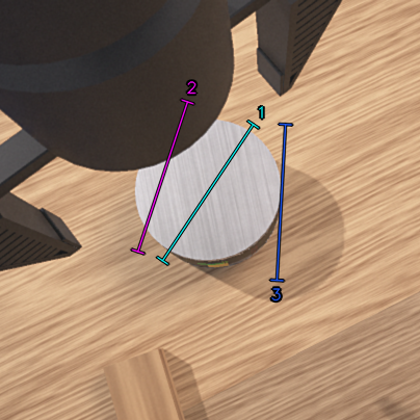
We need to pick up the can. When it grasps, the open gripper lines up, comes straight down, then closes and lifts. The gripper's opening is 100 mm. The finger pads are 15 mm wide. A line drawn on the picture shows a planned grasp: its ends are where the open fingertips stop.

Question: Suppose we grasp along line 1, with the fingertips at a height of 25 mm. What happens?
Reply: It's held firmly, and lifts cleanly.
